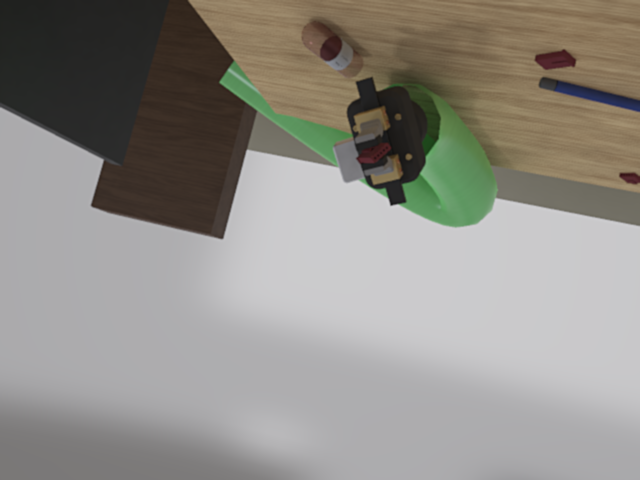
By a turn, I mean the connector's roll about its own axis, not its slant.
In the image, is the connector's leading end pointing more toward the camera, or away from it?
toward
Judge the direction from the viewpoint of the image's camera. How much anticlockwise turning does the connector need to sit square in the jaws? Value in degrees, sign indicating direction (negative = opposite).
-20
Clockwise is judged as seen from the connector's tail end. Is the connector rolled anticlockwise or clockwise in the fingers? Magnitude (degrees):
clockwise, 20 degrees
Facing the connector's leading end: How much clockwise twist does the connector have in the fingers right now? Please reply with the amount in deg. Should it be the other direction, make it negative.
-20
